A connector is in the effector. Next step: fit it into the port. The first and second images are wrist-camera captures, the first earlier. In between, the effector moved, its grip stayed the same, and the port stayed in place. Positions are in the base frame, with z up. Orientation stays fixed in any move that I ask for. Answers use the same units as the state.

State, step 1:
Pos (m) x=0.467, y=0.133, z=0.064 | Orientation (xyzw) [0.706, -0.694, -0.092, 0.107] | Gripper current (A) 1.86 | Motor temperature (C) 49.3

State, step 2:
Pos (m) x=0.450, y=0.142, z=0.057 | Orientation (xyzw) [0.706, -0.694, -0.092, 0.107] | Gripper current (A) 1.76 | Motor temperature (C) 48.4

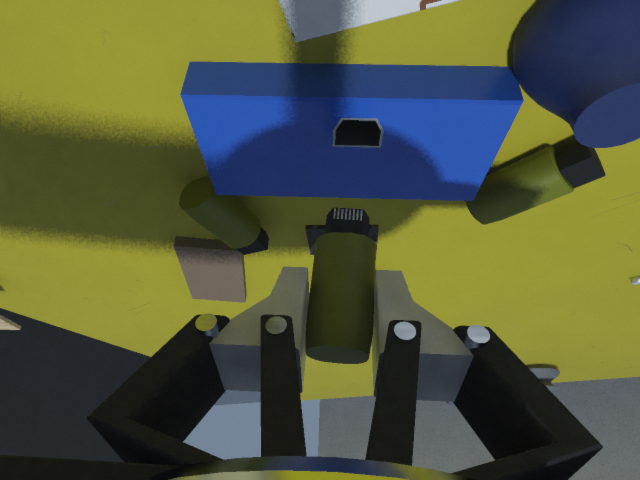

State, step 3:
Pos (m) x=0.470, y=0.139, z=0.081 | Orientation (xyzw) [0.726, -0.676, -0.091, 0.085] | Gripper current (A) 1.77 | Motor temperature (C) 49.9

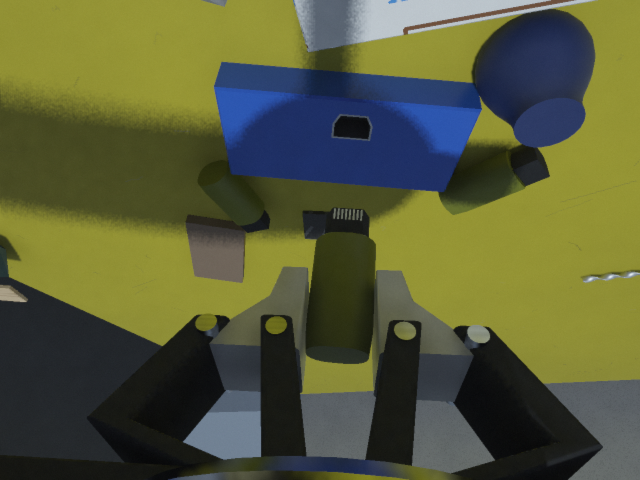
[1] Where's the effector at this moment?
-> x=0.470, y=0.139, z=0.081
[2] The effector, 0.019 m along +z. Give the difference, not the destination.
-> x=0.000, y=0.000, z=0.019
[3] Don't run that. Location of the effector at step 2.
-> x=0.450, y=0.142, z=0.057
